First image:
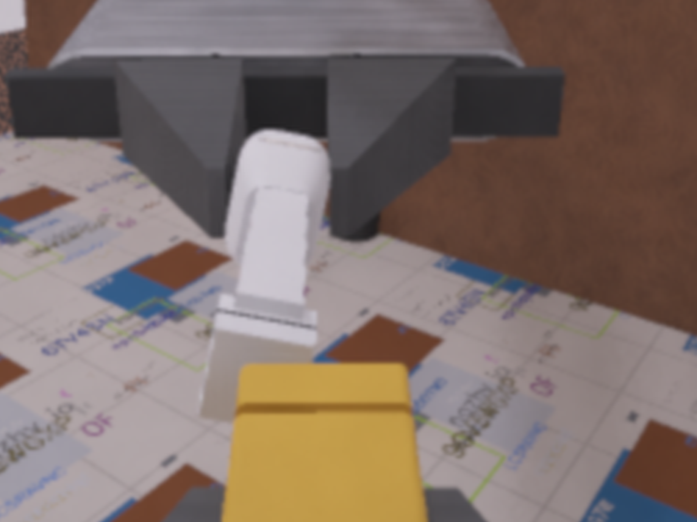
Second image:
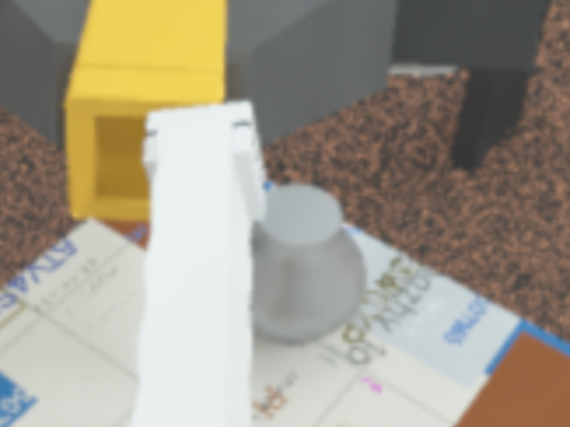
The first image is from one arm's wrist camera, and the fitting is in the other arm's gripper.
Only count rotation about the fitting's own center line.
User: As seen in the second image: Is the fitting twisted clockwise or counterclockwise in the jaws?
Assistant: counterclockwise
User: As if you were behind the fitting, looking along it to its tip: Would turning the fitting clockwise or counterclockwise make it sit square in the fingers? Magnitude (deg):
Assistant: clockwise, 11.7°
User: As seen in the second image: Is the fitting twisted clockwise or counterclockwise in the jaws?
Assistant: counterclockwise
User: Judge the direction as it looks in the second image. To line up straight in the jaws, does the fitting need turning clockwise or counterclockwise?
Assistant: clockwise
